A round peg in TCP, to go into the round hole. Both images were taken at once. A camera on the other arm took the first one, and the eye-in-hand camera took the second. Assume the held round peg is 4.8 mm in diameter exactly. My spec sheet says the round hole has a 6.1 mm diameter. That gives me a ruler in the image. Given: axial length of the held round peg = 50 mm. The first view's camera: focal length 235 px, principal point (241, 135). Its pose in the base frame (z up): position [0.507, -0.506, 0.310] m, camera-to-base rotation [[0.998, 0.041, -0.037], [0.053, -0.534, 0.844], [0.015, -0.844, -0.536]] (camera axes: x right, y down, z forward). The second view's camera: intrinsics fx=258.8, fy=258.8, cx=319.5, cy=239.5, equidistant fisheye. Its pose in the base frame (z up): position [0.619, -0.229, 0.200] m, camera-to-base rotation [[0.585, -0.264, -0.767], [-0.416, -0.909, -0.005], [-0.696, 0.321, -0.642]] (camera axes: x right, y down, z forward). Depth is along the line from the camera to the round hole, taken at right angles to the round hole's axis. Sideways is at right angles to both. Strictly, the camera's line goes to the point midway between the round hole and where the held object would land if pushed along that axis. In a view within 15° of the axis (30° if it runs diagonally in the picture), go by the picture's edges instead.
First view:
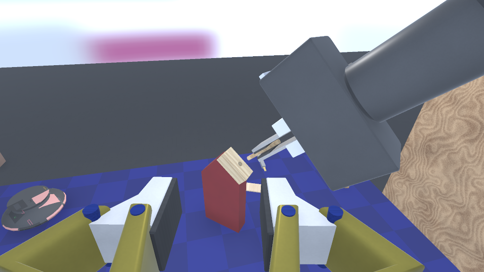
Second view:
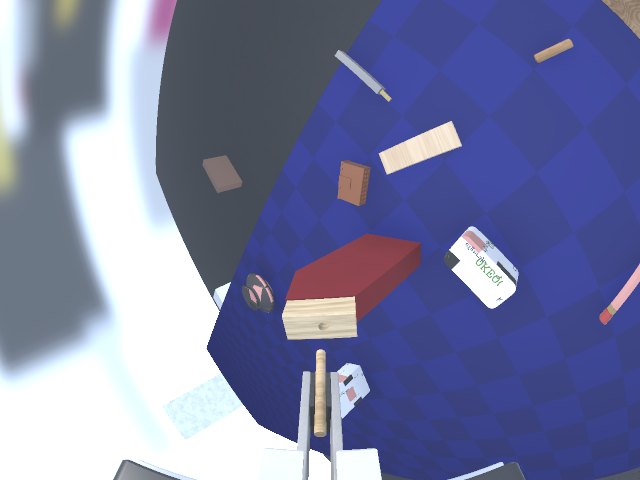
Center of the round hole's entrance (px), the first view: (240, 164)
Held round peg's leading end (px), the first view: (248, 158)
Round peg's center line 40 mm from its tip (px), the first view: (272, 144)
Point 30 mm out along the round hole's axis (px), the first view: (254, 153)
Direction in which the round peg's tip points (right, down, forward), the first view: [-0.63, 0.43, 0.64]
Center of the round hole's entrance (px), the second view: (323, 326)
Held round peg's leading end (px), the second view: (320, 352)
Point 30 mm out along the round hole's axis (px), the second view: (319, 364)
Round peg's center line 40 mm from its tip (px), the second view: (320, 415)
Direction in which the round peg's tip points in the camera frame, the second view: [0.01, -0.32, 0.95]
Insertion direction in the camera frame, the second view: [0.08, -0.35, 0.93]
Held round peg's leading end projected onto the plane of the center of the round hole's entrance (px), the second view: (323, 329)
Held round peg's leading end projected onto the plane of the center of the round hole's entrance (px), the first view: (239, 164)

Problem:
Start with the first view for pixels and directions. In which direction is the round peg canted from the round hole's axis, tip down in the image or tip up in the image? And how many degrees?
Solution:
Up, 4.3 degrees

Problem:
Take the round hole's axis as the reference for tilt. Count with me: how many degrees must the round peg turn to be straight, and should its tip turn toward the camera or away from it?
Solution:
2.1 degrees, away from the camera.

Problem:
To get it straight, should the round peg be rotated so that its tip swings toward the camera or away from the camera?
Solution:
Away from the camera

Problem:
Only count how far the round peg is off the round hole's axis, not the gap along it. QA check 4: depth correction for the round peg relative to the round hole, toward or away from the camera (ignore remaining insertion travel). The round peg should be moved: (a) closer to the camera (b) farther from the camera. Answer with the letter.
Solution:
b

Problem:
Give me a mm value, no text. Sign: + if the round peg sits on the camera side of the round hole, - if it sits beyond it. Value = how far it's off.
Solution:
2.2

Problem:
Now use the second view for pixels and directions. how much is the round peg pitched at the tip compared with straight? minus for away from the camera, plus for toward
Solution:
-2.2°

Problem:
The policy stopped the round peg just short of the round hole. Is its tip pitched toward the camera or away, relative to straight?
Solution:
Its tip is pitched away from the camera.
